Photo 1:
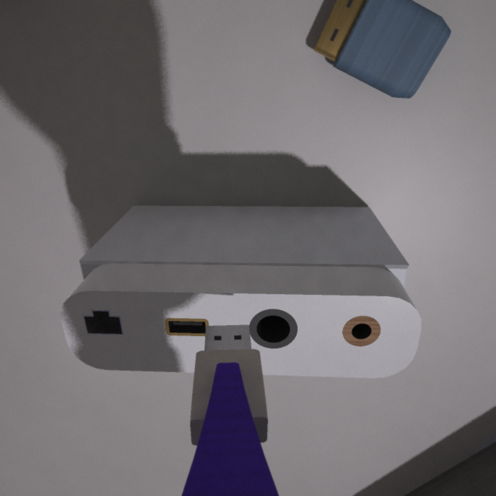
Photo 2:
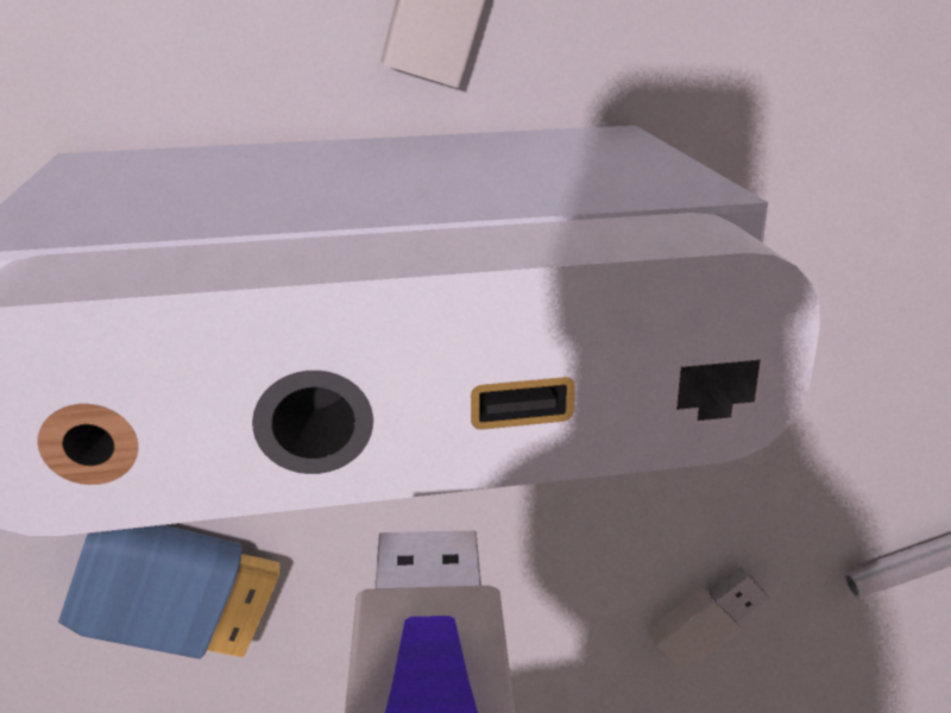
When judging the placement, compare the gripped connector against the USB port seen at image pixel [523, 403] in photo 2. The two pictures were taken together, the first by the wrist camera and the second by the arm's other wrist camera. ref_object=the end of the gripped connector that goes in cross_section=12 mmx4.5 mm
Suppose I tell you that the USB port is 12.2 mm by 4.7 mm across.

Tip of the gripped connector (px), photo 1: (227, 331)
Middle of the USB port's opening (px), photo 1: (187, 327)
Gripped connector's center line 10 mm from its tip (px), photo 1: (228, 355)
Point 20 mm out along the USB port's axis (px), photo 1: (173, 370)
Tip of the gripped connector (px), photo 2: (427, 545)
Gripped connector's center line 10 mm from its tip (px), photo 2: (428, 599)
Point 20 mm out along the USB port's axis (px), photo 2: (560, 484)
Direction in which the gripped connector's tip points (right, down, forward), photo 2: [-0.06, -0.43, 0.90]
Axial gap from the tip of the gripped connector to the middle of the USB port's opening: 15.1 mm
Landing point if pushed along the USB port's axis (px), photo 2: (414, 478)
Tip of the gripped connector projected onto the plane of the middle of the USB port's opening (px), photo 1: (232, 301)
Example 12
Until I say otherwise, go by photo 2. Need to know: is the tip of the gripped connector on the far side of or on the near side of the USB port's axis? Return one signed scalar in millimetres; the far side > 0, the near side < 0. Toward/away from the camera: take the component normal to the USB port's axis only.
6.2
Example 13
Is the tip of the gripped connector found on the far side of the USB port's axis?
Yes
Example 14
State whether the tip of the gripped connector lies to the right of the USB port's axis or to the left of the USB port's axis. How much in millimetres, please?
17.4 mm left
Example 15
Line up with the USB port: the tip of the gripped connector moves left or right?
Right
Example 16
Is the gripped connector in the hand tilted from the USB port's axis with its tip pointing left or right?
Right
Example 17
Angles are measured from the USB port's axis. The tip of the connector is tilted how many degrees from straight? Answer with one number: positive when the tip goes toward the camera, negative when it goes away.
-2°
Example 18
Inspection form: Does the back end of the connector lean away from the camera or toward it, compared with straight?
The back end leans 2° toward the camera.
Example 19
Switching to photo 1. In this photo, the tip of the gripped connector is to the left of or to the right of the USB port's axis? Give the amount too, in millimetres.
12.2 mm right
